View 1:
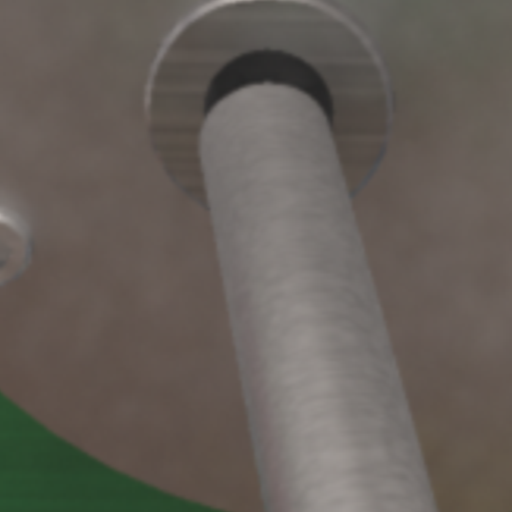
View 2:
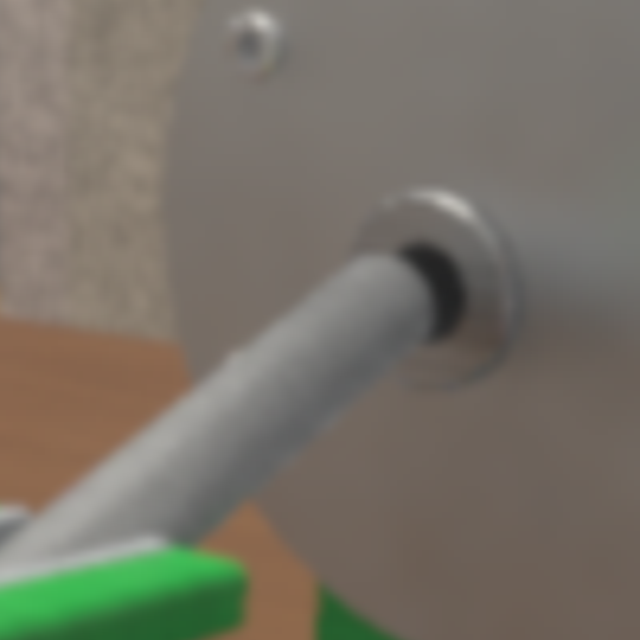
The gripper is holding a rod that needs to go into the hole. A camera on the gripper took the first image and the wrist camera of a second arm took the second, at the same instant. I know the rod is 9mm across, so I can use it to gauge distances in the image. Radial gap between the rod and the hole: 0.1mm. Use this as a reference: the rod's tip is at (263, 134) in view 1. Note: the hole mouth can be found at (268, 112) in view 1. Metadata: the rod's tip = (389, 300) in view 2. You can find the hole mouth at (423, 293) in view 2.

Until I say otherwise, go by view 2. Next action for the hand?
Swing the rod's back end 15° toward the top of the picture and 6° away from the viewer, pivoting on its tip. Then push it straight in.
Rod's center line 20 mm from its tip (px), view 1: (302, 301)
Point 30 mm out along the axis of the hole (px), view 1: (236, 271)
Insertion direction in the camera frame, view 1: [0.01, -0.34, 0.94]
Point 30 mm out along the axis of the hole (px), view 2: (206, 341)
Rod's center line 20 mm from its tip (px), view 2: (285, 389)
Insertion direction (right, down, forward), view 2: [0.51, -0.19, 0.84]
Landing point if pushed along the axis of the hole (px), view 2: (423, 292)
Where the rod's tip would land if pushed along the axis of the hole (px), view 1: (267, 111)
